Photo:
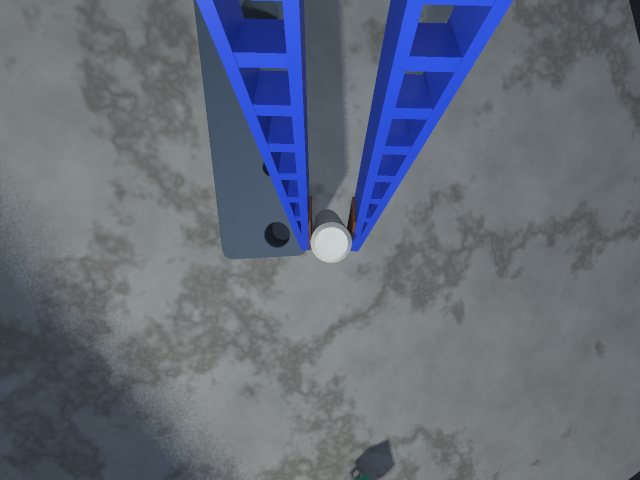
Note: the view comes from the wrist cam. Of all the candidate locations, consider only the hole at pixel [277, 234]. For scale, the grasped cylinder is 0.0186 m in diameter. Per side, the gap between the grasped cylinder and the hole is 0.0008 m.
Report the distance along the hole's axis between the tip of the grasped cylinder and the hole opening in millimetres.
Can't tell exactly from nearly end-on: about 11 to 35 mm. A side view would help.
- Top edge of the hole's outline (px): [276, 222]

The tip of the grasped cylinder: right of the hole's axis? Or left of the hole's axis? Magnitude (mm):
Right, 40 mm

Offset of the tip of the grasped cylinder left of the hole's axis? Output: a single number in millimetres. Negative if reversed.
-40
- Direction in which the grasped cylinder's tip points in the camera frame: [0.00, -0.18, 0.98]

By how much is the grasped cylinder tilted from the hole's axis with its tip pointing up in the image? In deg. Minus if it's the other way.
1
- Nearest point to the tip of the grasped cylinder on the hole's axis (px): [273, 238]
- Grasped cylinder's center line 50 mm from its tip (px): [329, 232]
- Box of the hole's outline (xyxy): [264, 222, 289, 246]
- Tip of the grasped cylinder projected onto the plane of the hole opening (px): [326, 219]

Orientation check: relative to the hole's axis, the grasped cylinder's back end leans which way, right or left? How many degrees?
0°

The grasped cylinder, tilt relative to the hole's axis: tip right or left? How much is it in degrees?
0°

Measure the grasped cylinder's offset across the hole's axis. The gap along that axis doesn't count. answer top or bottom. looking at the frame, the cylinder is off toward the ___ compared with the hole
top

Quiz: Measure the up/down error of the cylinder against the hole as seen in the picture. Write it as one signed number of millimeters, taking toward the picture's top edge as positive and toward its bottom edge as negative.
+12 mm
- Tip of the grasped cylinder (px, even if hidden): [326, 221]
